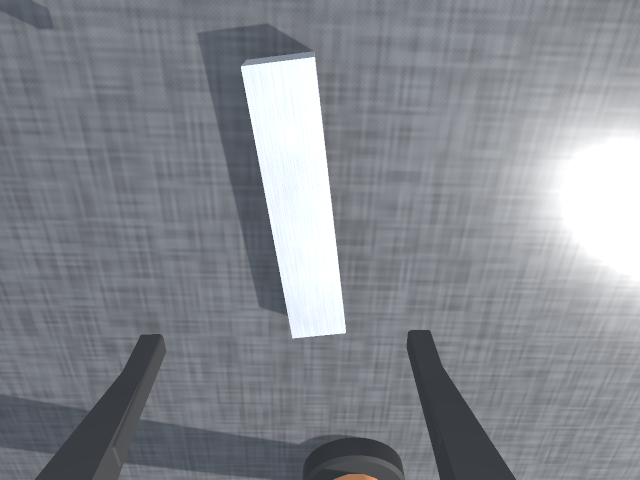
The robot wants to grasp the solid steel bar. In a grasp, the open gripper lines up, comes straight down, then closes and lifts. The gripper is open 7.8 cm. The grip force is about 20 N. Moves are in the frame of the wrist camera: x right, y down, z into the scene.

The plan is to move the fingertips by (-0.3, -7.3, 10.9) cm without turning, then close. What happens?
It swings in the fingers, since they grip too far from its center of mass.

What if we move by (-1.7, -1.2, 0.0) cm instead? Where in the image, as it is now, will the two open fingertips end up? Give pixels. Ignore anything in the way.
(112, 306) and (354, 302)

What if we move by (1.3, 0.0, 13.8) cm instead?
(261, 293) and (386, 291)

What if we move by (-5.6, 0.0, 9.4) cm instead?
(119, 303) and (266, 301)

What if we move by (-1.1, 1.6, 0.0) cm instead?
(130, 391) and (372, 387)

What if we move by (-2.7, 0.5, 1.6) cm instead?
(105, 345) and (323, 342)

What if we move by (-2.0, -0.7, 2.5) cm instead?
(134, 309) and (341, 305)

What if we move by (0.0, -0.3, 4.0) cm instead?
(198, 312) and (388, 309)
